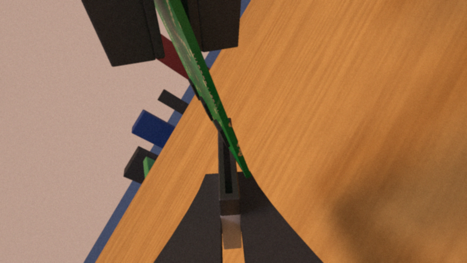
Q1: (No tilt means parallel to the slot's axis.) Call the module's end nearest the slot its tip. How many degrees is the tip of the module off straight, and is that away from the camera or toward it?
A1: 12°, away from the camera
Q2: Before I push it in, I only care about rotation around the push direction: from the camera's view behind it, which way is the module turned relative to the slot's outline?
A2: Counterclockwise
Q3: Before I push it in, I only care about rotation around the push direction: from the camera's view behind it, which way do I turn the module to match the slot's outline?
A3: Clockwise
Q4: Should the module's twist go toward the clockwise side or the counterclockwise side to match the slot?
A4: clockwise
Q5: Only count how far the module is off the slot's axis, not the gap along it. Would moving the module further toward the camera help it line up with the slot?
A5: Yes
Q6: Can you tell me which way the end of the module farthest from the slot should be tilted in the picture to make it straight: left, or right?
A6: Right
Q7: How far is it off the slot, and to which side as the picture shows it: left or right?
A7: 0.7 mm to the left
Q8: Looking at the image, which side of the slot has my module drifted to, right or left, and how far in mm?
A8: Left, 0.7 mm
